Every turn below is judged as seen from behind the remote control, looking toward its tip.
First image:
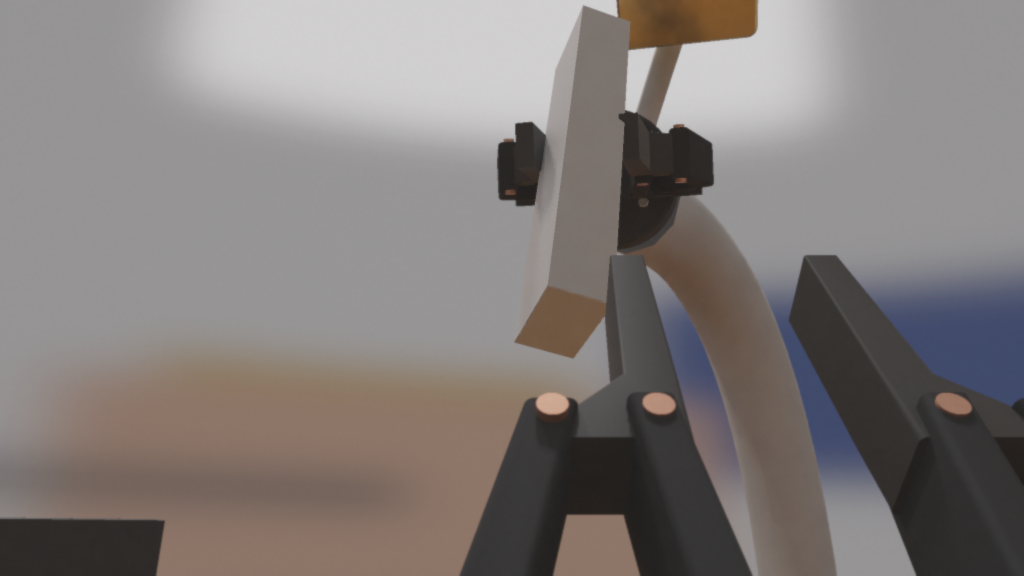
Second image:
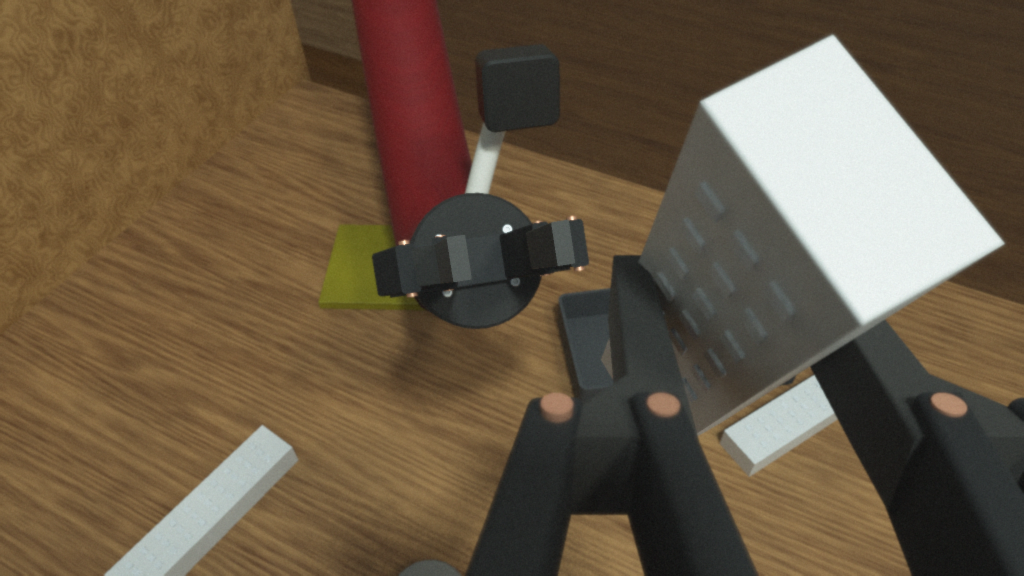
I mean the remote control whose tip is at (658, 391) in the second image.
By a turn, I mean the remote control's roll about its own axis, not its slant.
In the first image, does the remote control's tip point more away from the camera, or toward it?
Toward

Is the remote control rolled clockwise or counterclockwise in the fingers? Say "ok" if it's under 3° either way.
Counterclockwise

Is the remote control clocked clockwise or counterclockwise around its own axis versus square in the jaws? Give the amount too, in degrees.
29° counterclockwise
